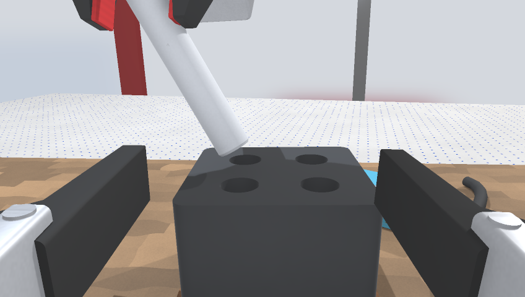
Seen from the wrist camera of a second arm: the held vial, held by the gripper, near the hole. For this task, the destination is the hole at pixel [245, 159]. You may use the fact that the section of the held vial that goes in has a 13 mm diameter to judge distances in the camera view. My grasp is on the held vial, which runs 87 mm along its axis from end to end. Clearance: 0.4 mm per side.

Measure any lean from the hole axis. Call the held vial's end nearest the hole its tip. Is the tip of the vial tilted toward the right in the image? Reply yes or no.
yes
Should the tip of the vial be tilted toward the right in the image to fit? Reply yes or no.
no
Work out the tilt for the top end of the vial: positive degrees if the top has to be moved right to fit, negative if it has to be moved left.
+28°
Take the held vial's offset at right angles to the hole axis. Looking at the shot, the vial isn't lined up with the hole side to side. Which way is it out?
Left
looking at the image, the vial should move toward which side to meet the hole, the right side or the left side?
the right side
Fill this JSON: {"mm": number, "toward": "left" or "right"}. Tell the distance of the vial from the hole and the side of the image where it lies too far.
{"mm": 4, "toward": "left"}
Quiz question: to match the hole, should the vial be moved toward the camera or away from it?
Away from it
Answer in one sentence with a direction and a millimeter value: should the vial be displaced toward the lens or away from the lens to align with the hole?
It should be displaced 13 mm away from the lens.
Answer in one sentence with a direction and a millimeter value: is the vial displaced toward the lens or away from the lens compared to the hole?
It is displaced 13 mm toward the lens.
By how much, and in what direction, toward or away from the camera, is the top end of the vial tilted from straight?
9° away from the camera
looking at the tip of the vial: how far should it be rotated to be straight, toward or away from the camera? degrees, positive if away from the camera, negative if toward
+9°
